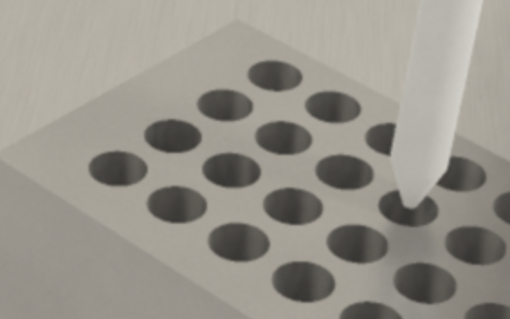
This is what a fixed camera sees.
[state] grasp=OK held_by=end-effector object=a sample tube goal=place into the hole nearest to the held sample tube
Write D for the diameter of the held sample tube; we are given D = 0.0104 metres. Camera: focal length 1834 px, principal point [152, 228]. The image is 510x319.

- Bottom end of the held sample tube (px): [410, 204]
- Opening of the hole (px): [408, 207]
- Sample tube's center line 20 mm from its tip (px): [428, 113]
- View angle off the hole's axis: 52.8 degrees
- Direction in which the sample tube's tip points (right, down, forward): [-0.08, 0.81, 0.58]
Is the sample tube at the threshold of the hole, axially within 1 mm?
Yes
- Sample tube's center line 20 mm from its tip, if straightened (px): [424, 116]
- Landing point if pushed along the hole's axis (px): [410, 205]
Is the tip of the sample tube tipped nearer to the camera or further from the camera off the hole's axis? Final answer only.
Nearer
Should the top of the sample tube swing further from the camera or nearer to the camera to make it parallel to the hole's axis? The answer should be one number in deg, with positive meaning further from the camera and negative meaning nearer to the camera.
-3.6
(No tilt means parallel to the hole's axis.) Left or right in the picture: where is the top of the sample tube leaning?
Right
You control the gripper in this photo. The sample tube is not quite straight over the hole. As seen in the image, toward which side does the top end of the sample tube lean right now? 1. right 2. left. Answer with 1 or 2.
1
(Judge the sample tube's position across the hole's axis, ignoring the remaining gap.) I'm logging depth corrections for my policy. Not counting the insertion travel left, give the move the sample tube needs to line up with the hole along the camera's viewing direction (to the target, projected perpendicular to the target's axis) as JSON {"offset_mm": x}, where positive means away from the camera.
{"offset_mm": -0.9}
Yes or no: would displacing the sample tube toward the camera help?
Yes
